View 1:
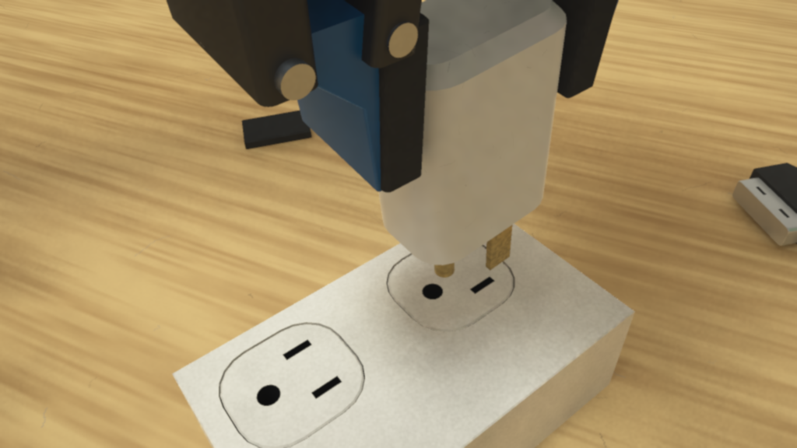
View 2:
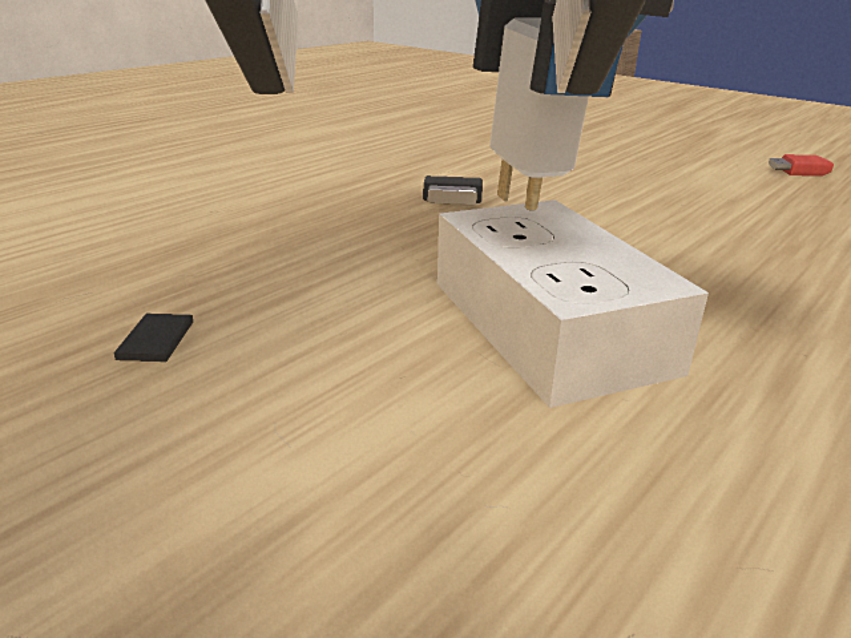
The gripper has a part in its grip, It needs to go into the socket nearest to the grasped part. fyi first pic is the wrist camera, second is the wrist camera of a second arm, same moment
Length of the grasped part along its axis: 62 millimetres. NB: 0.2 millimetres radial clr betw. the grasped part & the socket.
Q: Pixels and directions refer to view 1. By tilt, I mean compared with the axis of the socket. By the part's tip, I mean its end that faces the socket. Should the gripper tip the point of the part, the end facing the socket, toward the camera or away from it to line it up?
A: Toward the camera
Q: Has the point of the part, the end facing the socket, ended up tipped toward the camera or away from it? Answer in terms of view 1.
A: Away from it
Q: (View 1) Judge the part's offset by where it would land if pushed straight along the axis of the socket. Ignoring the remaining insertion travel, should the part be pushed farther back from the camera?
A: Yes.
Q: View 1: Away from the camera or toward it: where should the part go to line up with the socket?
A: Away from it
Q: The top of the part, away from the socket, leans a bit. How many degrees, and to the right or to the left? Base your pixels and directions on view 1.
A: 2° to the left
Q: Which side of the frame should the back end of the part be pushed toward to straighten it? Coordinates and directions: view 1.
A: Right
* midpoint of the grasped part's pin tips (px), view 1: (463, 258)
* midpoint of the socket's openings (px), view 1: (450, 280)
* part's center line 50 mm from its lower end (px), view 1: (462, 79)
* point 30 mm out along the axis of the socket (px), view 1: (452, 189)
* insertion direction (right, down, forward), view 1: [0.04, 0.73, 0.68]
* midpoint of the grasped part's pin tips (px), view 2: (523, 202)
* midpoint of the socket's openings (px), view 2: (512, 231)
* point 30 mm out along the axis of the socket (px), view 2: (519, 153)
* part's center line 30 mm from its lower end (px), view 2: (536, 123)
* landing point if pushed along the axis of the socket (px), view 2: (520, 229)
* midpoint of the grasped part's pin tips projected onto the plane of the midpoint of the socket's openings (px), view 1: (462, 288)
